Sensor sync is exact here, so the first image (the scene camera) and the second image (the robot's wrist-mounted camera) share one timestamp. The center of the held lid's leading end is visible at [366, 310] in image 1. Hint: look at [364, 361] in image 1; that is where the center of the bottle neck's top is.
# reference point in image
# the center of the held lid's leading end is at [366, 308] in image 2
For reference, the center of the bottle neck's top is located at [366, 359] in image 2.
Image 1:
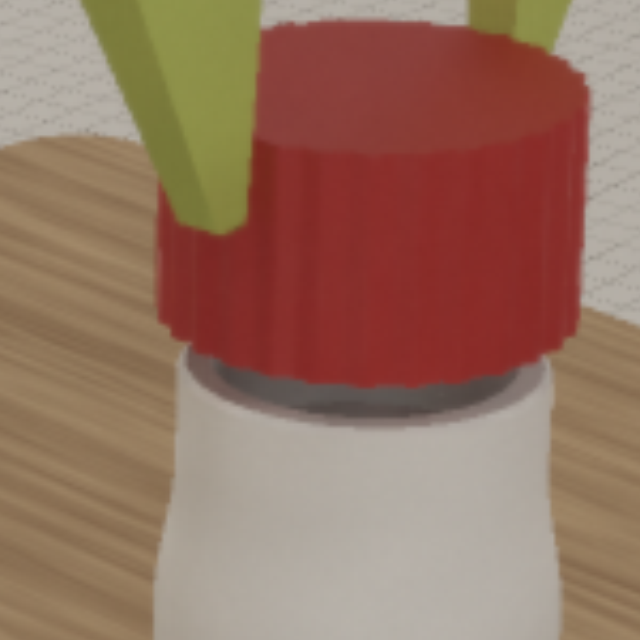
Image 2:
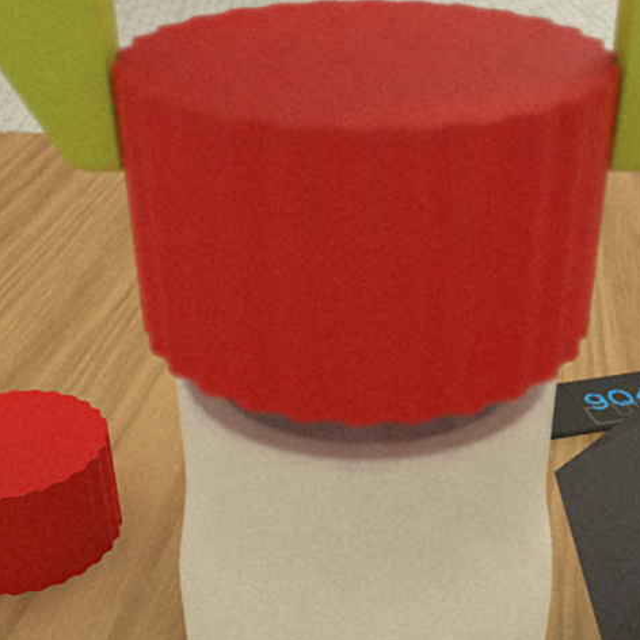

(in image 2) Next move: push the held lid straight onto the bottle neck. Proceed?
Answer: Yes. It's lined up and straight, so push it straight on.
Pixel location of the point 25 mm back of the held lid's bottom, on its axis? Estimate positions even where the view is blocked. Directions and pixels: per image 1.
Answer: [373, 95]
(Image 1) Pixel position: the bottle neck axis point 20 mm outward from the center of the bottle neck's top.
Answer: [370, 190]
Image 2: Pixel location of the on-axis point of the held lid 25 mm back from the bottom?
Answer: [366, 65]
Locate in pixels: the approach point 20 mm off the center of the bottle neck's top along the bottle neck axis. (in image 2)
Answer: [366, 180]
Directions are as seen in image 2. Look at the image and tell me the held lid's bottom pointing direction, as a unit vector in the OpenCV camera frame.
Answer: [0.00, 0.84, 0.55]
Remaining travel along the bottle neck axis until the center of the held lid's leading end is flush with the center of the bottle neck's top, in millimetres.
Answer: 6 mm
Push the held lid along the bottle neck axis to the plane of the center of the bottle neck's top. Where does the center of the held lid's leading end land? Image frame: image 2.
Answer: [366, 359]
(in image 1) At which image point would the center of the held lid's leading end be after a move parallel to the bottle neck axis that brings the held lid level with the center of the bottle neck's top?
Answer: [364, 361]
